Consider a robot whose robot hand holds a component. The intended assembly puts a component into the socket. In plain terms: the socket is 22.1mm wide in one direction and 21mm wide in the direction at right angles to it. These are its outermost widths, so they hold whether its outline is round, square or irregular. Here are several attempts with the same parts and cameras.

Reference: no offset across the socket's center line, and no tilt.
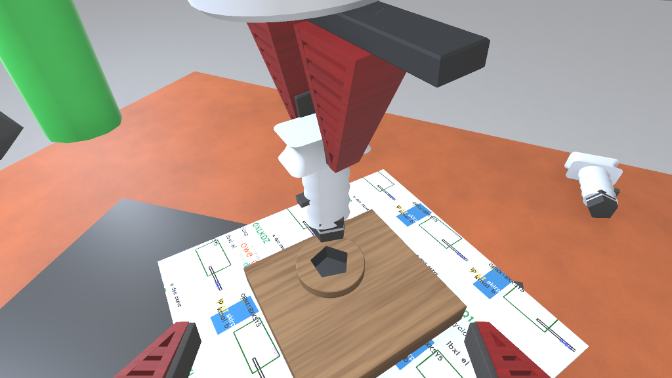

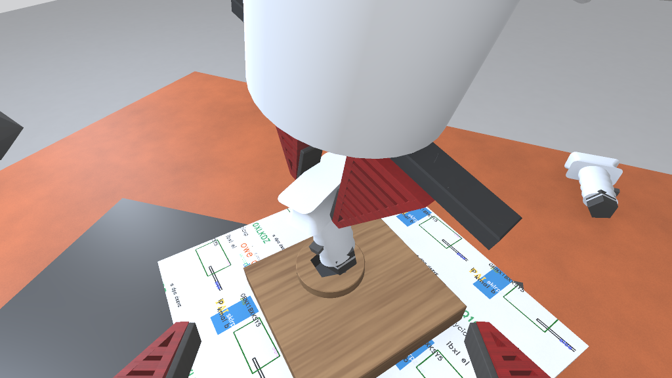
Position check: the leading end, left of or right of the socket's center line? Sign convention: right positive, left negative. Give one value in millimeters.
5.7
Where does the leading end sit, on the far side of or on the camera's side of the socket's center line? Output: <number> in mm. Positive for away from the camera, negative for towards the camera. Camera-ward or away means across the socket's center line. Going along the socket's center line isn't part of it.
-1.0
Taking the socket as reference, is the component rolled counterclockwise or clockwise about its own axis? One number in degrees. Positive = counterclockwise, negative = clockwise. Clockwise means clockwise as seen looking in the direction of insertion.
21

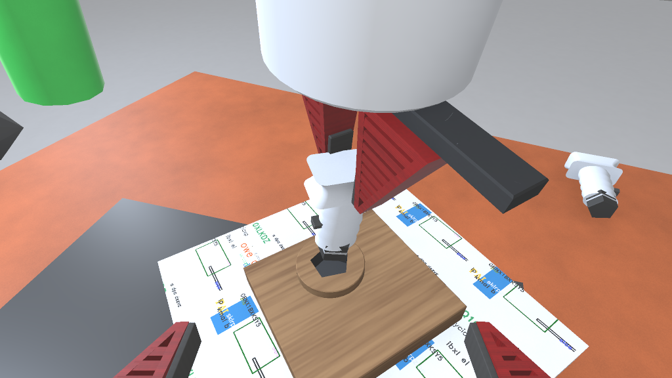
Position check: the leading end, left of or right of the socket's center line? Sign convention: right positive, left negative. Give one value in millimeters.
1.9
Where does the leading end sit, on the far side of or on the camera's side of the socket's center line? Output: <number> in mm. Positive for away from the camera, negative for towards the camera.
1.2
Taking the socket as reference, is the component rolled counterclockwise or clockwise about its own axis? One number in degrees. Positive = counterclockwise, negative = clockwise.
-11

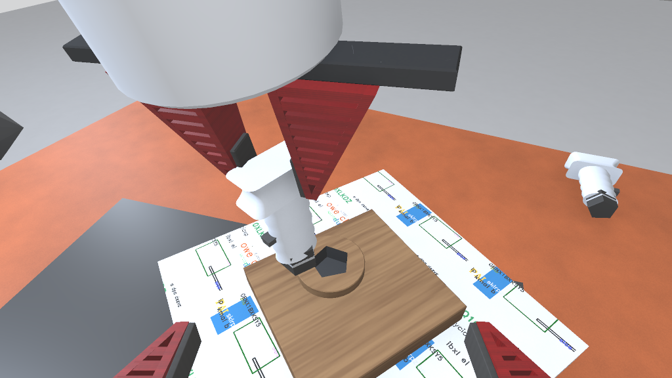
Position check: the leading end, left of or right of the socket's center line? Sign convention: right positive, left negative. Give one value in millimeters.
-16.4
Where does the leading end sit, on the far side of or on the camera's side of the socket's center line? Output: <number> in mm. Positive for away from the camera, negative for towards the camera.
-8.8
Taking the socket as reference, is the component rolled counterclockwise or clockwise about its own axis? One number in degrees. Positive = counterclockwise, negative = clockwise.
14
